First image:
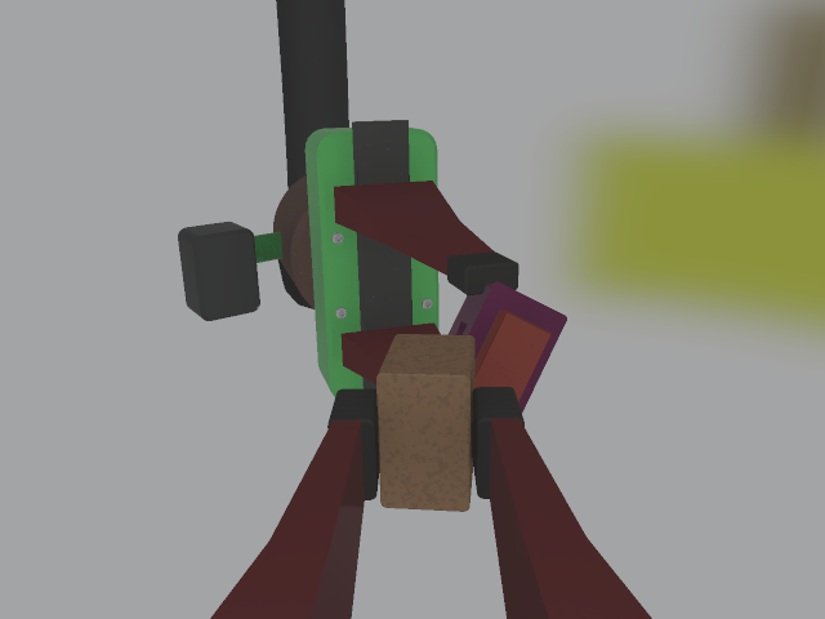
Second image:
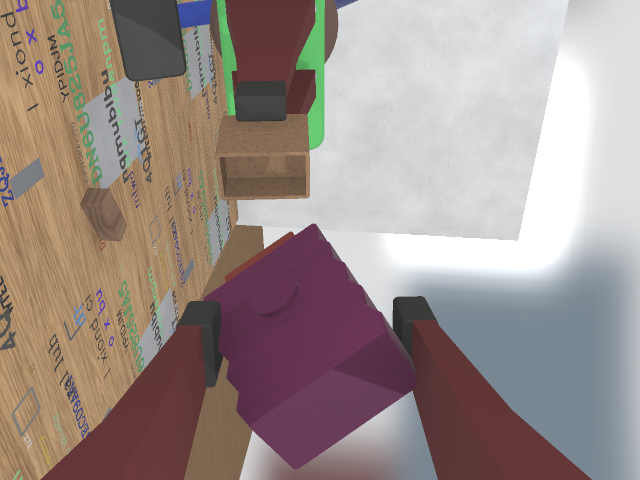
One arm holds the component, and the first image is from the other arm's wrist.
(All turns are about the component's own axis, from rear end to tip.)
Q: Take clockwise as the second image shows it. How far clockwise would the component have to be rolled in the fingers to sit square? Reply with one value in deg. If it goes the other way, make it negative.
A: 28.7

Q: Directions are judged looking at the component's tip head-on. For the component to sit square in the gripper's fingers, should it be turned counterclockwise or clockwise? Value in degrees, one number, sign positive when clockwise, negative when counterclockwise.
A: -28.7

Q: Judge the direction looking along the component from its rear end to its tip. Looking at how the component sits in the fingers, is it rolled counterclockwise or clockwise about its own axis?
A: counterclockwise
